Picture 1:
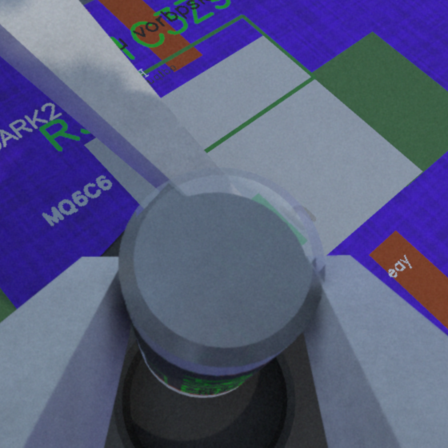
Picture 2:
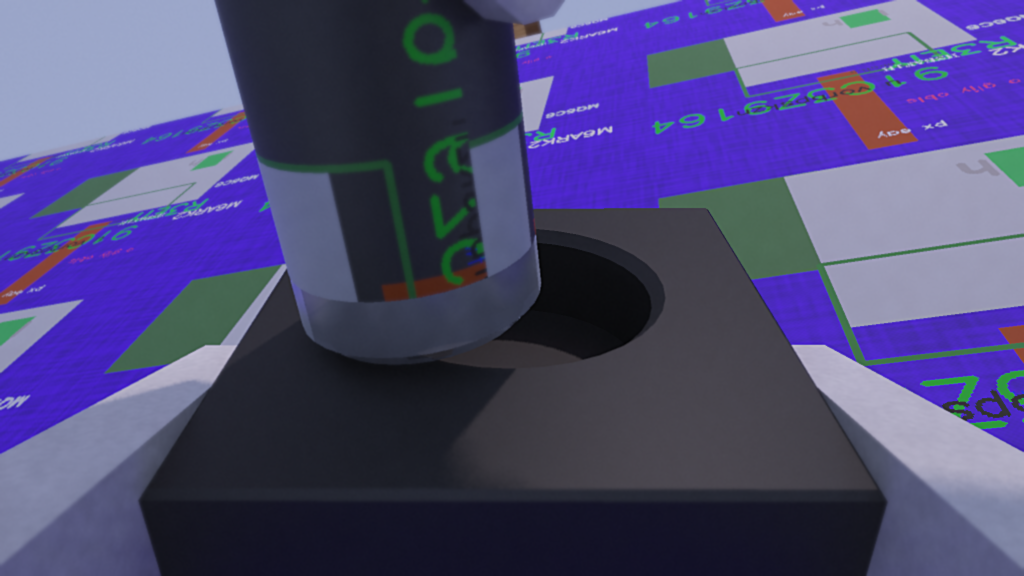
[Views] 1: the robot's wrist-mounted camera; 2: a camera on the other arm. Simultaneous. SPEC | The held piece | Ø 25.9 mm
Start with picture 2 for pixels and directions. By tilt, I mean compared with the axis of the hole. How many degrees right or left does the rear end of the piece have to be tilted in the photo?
6.1° right.
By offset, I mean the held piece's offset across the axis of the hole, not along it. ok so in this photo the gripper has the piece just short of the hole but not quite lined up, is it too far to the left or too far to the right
too far to the left
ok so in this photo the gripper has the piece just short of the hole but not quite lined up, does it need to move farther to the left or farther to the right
farther to the right
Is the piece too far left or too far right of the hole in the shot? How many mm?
Left, 10.1 mm
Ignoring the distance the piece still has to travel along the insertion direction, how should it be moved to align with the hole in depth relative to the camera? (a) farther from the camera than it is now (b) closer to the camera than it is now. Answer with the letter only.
a
